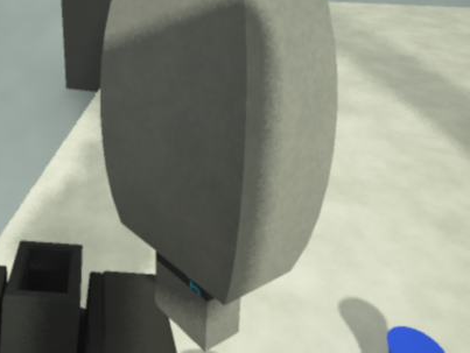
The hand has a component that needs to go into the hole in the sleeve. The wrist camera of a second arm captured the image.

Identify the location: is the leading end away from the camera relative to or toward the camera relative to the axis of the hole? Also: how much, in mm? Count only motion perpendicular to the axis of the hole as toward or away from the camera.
9.3 mm toward

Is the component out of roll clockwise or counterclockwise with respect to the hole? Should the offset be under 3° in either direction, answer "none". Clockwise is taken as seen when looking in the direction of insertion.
counterclockwise

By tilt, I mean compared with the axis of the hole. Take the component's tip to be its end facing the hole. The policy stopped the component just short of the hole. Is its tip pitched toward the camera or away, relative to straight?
Its tip is pitched away from the camera.

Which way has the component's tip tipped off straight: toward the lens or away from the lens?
Away from the lens, by 1.9°.

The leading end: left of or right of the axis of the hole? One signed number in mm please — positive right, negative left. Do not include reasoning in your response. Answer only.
+21.7

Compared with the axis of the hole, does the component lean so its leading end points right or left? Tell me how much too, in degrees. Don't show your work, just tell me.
5.3° right

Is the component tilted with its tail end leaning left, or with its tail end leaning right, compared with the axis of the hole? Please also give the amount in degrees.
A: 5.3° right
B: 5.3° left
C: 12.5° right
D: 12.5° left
B
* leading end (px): (194, 319)
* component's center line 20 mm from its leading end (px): (200, 176)
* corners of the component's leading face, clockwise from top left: (157, 305), (186, 291), (236, 333), (204, 352)
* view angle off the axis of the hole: 56.1°
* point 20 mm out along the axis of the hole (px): (55, 146)
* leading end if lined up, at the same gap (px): (47, 256)
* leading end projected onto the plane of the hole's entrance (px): (193, 331)
